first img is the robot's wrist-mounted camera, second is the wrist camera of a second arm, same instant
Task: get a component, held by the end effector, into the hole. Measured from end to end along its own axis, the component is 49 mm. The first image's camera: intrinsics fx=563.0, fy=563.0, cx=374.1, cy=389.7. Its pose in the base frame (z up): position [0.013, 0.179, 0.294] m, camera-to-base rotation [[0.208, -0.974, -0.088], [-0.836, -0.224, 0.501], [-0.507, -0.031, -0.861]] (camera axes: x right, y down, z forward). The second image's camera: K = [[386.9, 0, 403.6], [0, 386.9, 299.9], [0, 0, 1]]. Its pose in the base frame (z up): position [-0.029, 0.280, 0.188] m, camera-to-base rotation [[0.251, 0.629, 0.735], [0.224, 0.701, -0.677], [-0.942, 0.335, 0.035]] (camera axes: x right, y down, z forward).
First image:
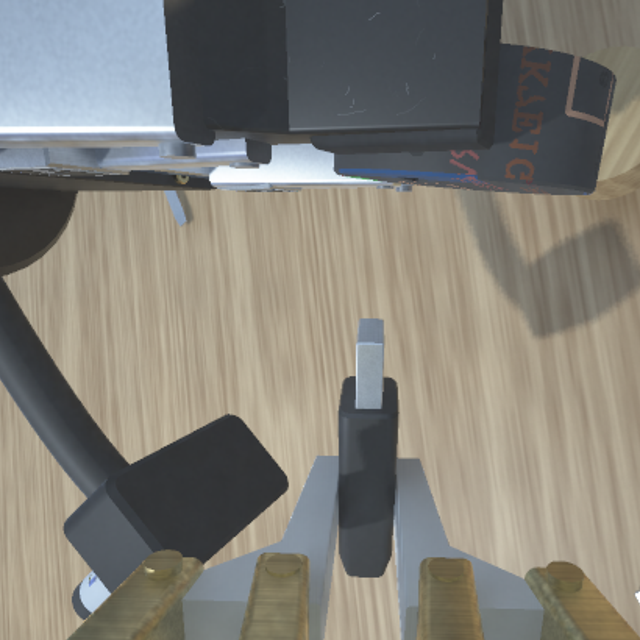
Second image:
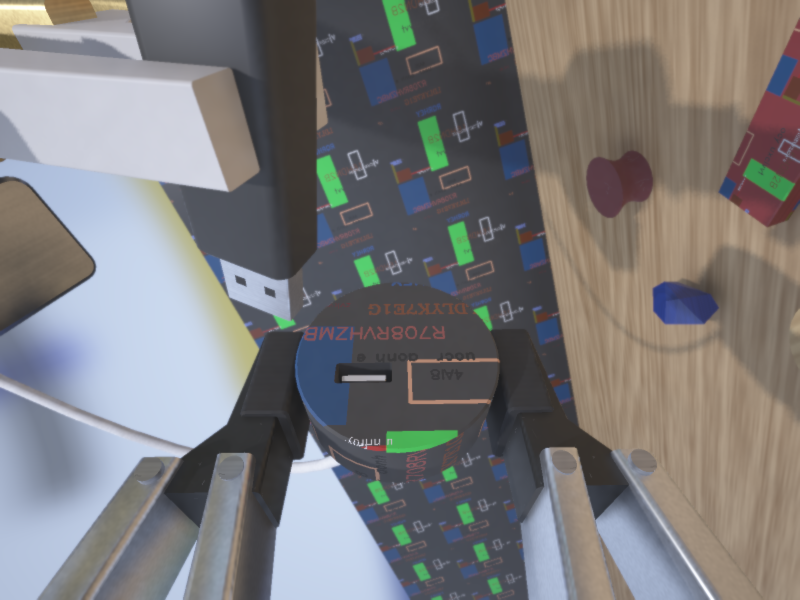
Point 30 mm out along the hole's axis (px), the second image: [351, 273]
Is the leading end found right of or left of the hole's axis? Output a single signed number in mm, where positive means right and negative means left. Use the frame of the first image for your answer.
-5.9
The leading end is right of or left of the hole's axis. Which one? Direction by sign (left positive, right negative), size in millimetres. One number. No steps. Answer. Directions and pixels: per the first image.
5.9
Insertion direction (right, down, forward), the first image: [0.08, -0.95, -0.32]
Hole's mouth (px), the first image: [418, 180]
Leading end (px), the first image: [370, 330]
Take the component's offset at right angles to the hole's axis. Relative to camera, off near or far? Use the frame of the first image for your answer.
Near
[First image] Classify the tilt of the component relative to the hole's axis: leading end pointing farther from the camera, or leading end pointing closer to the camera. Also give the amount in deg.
Closer, 8°
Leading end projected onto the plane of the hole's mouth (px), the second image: [295, 377]
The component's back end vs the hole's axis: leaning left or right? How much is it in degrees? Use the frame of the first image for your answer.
Right, 3°
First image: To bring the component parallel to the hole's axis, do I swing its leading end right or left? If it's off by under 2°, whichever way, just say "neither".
Right
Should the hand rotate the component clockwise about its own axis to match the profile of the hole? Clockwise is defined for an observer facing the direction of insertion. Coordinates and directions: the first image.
No
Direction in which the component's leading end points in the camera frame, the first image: [0.03, -0.89, -0.45]
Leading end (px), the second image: [267, 301]
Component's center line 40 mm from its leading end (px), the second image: [228, 30]
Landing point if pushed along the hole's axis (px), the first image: [383, 173]
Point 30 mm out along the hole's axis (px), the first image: [402, 344]
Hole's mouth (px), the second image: [363, 372]
